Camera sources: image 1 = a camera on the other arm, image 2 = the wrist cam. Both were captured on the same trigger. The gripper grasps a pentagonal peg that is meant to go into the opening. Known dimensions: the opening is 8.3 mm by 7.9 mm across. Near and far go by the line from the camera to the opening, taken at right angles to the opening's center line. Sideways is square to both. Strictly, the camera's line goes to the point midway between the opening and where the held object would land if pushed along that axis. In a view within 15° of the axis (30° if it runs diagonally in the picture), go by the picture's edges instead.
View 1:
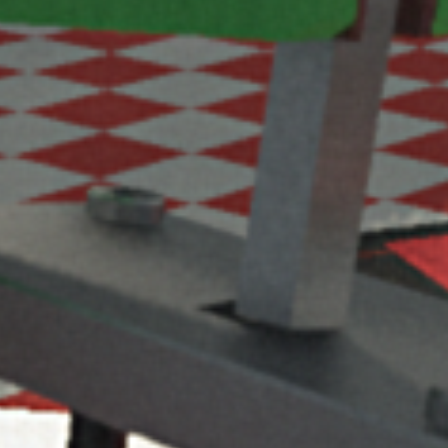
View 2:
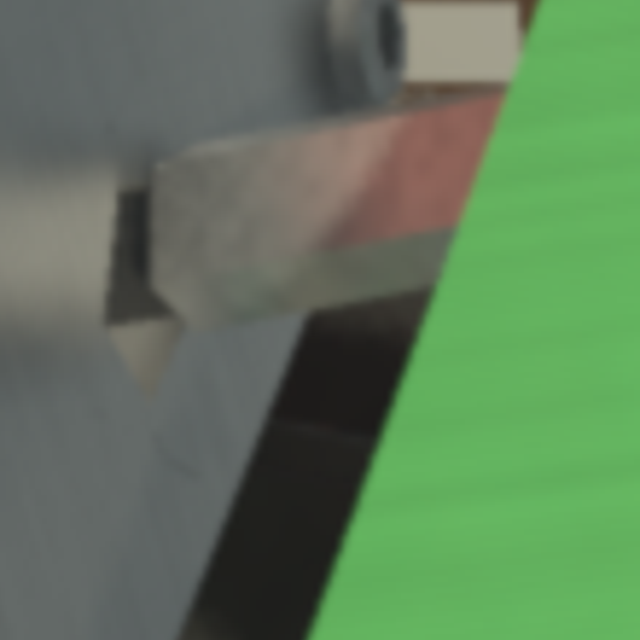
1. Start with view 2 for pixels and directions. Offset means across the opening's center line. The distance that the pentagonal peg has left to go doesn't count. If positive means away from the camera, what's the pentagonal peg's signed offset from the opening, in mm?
+2.4 mm

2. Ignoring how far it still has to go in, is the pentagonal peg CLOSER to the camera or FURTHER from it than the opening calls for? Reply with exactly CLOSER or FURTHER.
FURTHER

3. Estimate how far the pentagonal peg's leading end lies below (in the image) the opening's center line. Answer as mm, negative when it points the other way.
-1.4

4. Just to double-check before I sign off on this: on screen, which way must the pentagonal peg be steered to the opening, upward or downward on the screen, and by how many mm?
Downward, 1.4 mm

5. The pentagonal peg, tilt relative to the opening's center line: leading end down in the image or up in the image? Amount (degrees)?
down, 1.5 degrees
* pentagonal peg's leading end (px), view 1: [288, 321]
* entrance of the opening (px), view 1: [260, 314]
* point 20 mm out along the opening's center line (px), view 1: [300, 9]
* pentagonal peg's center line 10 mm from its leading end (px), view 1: [312, 168]
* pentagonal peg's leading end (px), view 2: [176, 235]
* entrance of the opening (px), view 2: [147, 280]
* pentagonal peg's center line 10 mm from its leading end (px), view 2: [414, 187]
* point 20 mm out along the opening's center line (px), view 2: [638, 196]
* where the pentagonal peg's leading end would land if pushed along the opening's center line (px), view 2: [171, 236]
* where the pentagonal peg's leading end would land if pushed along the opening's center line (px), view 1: [288, 324]
